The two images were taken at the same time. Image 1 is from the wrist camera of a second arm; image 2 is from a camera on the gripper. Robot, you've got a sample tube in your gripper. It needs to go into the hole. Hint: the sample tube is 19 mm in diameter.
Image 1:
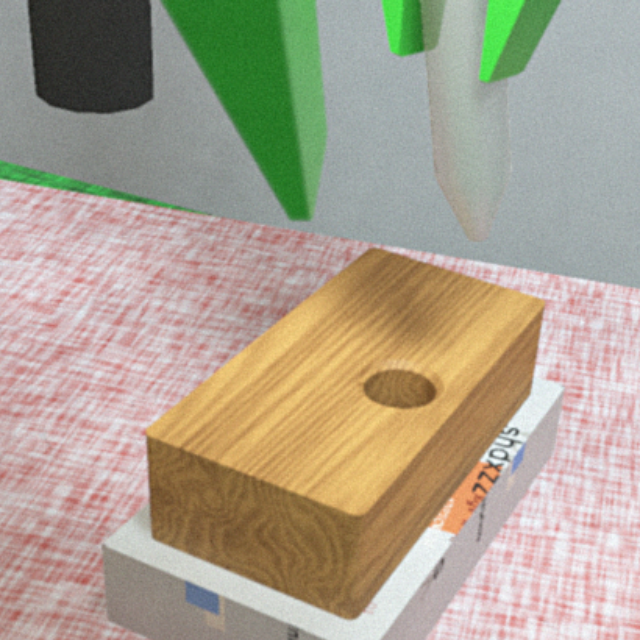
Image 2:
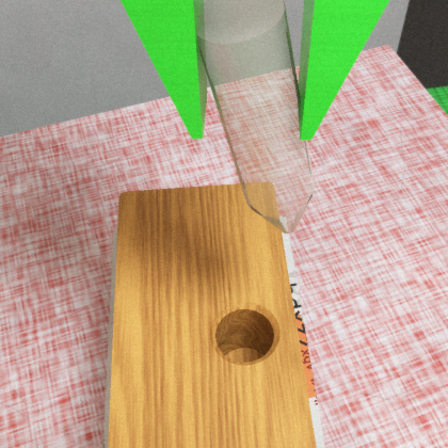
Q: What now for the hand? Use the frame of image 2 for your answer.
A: Tilt the sample tube's upper end 11° right, pivoting on its bottom. Shift the sample tube 11.6 mm left and 11.9 mm towards the camera. Then push it straight in.
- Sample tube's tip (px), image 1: [477, 238]
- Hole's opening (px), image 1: [400, 383]
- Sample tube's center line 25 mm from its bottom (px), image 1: [471, 142]
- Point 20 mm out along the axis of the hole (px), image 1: [406, 320]
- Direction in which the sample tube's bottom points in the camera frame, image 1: [0.06, 0.89, 0.45]
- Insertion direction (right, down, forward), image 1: [-0.11, 0.83, 0.54]
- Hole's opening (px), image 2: [244, 332]
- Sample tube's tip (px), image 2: [288, 227]
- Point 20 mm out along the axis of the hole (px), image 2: [245, 302]
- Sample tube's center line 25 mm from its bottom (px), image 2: [274, 169]
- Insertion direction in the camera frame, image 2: [0.00, 0.62, 0.79]
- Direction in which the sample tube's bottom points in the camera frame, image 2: [0.19, 0.61, 0.77]
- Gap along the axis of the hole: 43.9 mm
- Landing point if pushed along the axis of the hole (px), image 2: [280, 303]
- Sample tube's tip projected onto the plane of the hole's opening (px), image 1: [460, 381]
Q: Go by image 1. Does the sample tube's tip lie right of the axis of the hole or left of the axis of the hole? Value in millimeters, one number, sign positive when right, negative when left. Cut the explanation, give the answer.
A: 16.2
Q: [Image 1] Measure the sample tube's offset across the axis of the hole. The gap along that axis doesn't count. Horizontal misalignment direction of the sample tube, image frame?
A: right
